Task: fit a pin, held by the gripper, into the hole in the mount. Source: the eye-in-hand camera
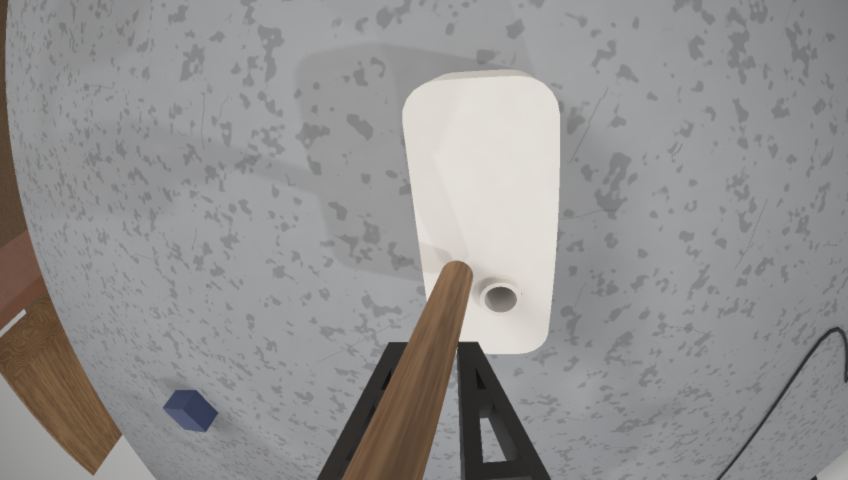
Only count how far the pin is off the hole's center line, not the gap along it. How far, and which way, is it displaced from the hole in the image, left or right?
12.0 mm left
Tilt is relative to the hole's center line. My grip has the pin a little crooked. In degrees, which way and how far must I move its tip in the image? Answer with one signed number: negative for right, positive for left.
2°
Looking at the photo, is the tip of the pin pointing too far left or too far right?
It's pointing too far right.
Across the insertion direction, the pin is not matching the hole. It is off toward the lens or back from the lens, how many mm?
Toward the lens, 8.6 mm.
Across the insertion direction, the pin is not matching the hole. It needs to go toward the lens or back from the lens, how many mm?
Back from the lens, 8.6 mm.
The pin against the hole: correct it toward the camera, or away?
away
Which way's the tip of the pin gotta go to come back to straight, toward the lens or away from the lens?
Toward
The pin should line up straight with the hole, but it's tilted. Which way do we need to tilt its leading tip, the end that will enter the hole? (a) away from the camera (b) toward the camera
b
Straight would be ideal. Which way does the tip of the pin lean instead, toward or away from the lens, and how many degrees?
Away from the lens, 12°
